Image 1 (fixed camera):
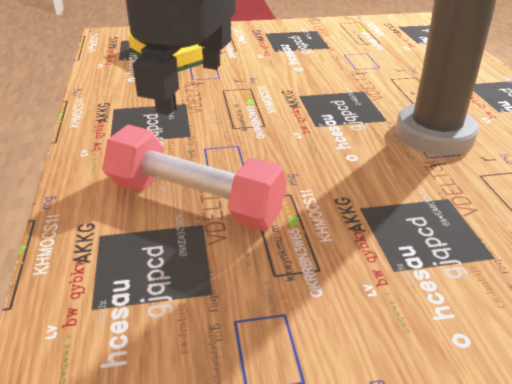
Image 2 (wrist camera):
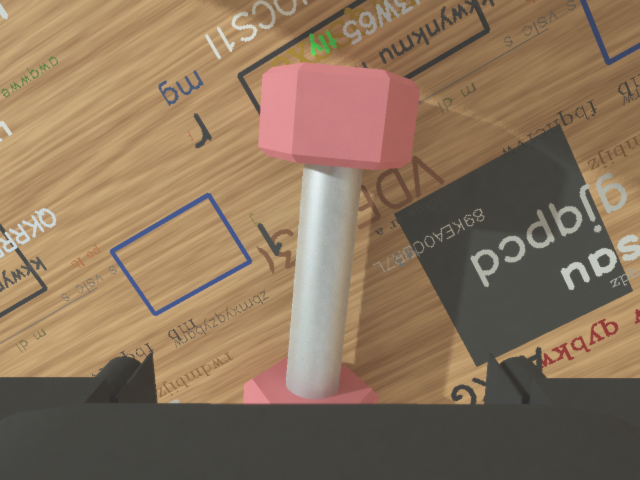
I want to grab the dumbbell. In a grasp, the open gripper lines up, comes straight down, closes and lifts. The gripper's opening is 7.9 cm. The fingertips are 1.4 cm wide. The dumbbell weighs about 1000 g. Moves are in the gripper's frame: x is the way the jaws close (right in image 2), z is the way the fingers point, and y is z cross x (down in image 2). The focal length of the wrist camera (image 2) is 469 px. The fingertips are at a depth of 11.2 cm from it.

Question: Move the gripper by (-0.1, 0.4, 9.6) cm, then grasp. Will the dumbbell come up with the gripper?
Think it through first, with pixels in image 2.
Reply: Open fingertips: (230, 274) and (410, 273)
Their height above the table: 2.1 cm
Way in: clear.
The fingers overlap it by 1.8 cm from their tips.
Width at the pads: 2.5 cm
Once gripped, the pads press on it about 5° from head-on.
Weight: about 1000 g
Center of mass: (322, 279), 0.1 cm horizontally from the middle of where it's gripped
The pads can hold that.
Answer: Yes
